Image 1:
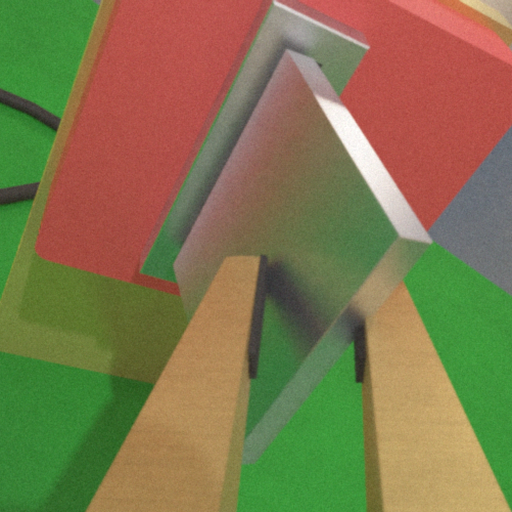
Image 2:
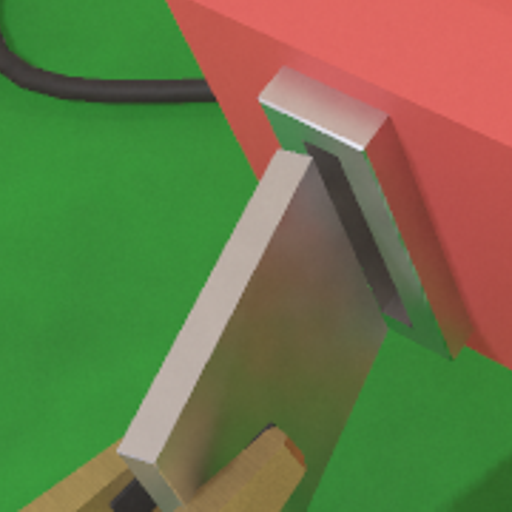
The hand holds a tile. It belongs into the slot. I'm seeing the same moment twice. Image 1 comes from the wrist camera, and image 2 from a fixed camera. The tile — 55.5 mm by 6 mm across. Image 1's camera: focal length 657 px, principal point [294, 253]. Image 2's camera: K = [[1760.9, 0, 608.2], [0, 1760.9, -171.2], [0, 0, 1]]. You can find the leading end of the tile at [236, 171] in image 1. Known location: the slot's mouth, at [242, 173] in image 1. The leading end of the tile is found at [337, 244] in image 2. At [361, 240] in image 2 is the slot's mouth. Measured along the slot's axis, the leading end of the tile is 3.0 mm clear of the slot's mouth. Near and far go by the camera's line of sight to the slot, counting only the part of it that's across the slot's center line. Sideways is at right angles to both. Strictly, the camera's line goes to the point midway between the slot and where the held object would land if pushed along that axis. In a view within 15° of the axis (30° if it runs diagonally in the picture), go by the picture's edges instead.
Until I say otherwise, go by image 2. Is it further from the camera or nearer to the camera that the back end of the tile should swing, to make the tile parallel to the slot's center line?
further
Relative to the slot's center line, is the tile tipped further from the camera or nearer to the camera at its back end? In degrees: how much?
6° nearer
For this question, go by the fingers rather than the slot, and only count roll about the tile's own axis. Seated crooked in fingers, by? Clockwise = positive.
+29°
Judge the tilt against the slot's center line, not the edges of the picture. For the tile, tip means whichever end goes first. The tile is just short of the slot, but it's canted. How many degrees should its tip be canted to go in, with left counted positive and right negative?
-10°
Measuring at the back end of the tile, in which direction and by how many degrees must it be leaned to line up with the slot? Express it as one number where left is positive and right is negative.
+10°
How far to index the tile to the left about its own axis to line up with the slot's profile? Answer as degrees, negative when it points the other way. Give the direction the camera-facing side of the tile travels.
0
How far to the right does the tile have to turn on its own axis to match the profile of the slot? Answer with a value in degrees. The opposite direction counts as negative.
0
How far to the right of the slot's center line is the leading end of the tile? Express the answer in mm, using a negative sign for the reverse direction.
-2.9
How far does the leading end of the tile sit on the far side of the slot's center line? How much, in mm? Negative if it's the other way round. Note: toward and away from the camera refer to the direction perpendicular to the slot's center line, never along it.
-0.3
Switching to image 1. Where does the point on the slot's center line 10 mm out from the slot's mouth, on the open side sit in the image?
[245, 201]
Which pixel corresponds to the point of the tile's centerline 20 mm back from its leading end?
[262, 237]
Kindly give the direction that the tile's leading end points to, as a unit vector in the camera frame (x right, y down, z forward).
[-0.31, -0.69, 0.66]
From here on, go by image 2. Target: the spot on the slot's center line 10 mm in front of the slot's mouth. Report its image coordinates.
[325, 289]
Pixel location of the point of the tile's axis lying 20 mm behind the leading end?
[283, 353]
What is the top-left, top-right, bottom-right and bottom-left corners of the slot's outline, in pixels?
[301, 139], [338, 156], [414, 329], [381, 312]
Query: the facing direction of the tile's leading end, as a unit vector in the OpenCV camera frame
[0.32, -0.72, 0.62]
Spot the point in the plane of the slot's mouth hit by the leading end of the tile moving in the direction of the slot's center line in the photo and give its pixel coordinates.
[347, 229]
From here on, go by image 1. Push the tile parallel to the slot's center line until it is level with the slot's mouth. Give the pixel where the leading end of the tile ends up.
[235, 163]
